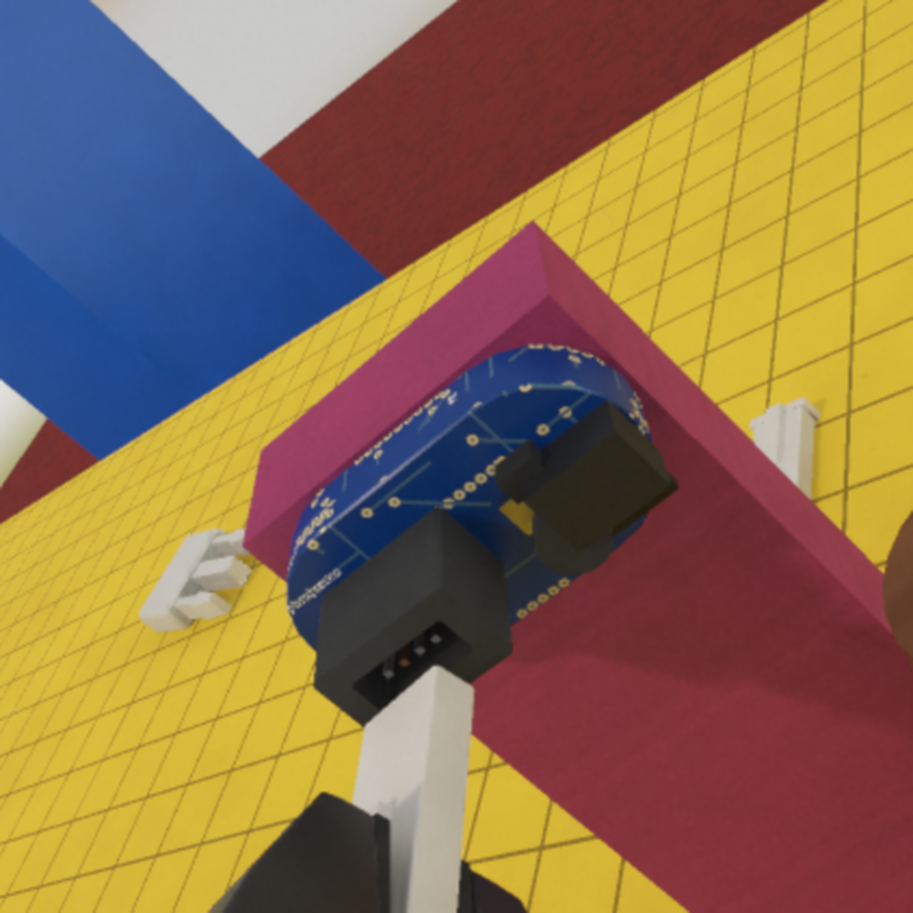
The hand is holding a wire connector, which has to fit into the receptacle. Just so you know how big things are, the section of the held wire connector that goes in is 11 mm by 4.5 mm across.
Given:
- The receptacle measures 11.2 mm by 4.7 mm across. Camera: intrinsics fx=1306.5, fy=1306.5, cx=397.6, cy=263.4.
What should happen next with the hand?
Swing the wire connector's tail end 6° right and 5° closer to the camera, pivoting on its tip. Twist it 9° clockwise, as seen from its tail end. Move the wire connector 0.6 mm left and 2.3 mm closer to the camera. Then push it straight in.
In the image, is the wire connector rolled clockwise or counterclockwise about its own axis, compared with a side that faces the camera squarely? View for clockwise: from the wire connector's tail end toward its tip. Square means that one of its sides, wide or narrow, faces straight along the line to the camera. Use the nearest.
clockwise
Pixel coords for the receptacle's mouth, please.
[412, 668]
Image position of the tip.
[419, 706]
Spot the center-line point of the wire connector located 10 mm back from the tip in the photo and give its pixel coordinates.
[407, 800]
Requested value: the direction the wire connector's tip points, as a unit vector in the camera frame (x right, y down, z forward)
[0.11, -0.49, 0.86]
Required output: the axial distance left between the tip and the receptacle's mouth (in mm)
2.3
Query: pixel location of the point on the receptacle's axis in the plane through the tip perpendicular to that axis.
[412, 686]
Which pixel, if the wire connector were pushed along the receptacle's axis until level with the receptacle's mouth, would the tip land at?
[419, 687]
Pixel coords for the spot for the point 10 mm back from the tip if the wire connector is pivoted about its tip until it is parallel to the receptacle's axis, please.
[419, 793]
